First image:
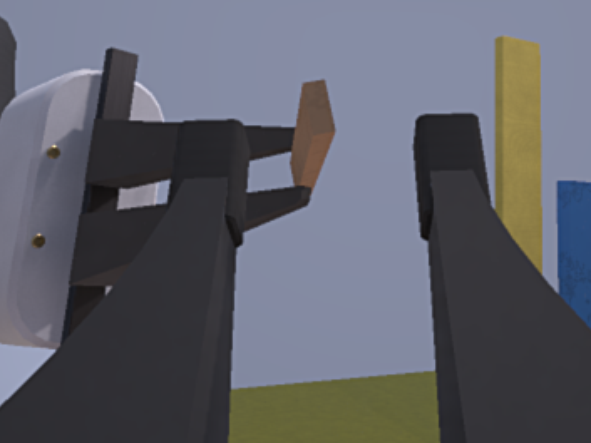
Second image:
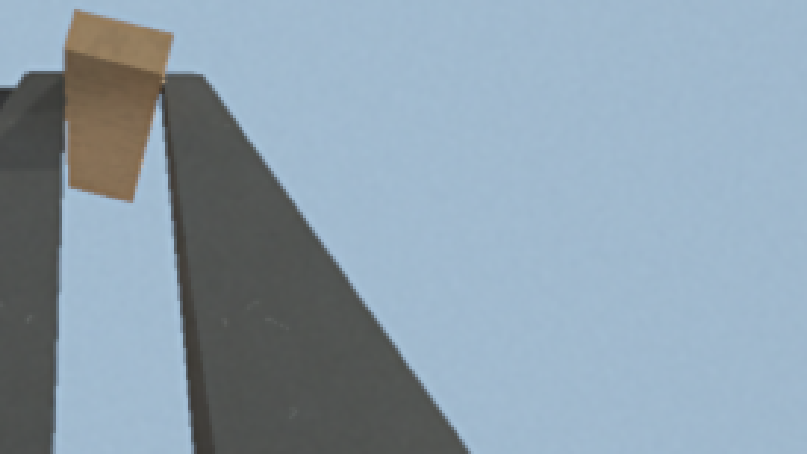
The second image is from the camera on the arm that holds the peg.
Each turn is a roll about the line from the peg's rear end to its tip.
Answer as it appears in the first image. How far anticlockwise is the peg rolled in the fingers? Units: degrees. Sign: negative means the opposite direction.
14.1

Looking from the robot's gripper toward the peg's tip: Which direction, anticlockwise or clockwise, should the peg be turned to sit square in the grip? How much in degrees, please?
Anticlockwise, 14.1 deg
